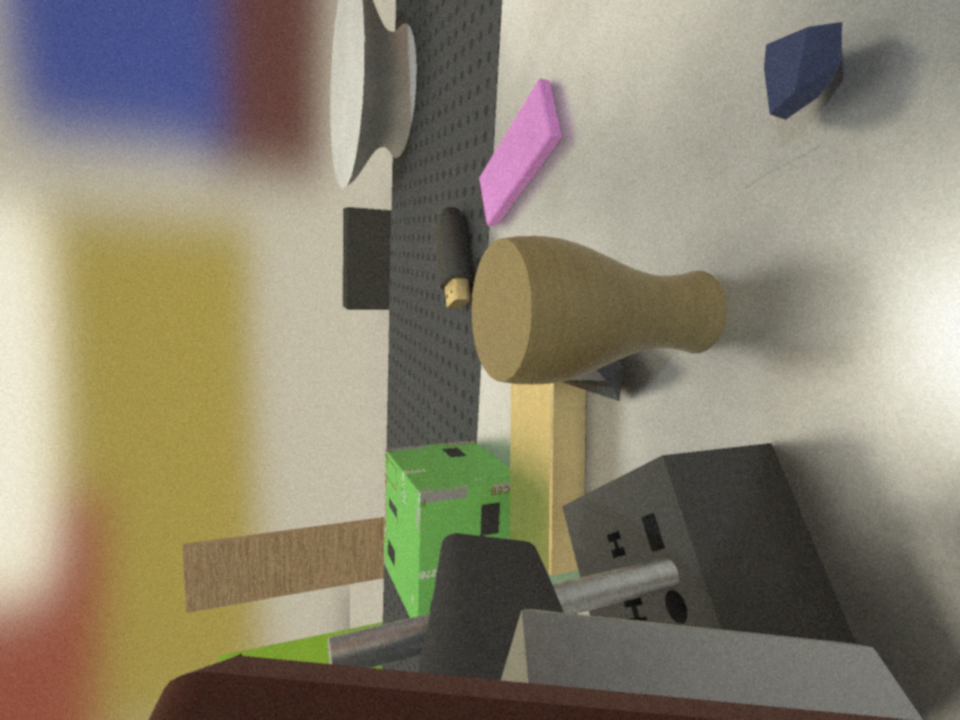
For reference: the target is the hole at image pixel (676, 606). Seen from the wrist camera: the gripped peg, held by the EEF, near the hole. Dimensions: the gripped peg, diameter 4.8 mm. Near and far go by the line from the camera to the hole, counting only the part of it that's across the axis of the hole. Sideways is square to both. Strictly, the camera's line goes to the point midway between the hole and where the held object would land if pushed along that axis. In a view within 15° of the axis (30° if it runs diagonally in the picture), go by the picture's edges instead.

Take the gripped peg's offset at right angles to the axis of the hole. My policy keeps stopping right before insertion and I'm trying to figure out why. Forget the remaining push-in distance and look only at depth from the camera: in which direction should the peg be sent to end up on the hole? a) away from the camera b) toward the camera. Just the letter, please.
a

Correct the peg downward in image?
Yes

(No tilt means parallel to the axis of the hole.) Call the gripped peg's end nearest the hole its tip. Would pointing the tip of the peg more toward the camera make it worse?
Yes
